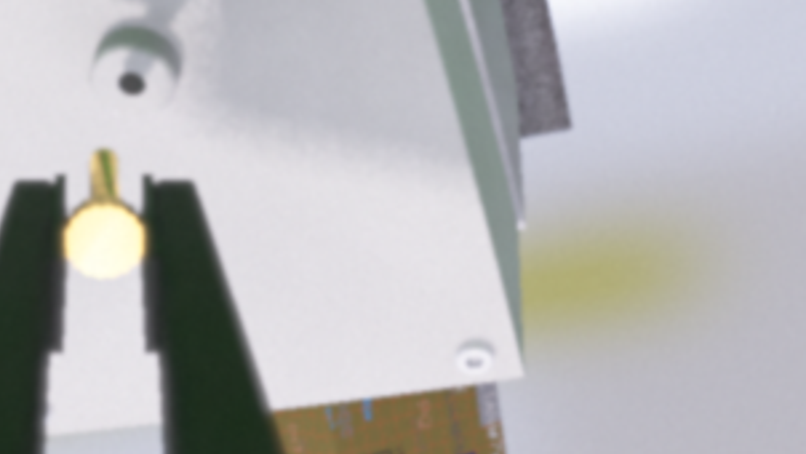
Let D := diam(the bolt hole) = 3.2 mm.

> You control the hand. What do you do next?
Tilt the held bolt's tail end 6.9° left and 17.2° away from the camera, pivoting on its leading end. Move the held bolt 2.2 mm towards the camera. Then slide it straight in.

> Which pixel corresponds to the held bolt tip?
(104, 159)

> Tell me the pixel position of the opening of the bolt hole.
(131, 84)

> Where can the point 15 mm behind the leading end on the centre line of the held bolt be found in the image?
(104, 227)

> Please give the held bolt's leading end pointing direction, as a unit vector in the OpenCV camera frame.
[0.00, -0.45, 0.89]

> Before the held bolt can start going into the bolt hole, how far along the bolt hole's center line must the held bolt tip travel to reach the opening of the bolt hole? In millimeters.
10.6 mm

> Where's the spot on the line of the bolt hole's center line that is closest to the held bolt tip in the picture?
(113, 145)

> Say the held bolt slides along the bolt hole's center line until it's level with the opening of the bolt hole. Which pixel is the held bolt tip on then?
(122, 98)
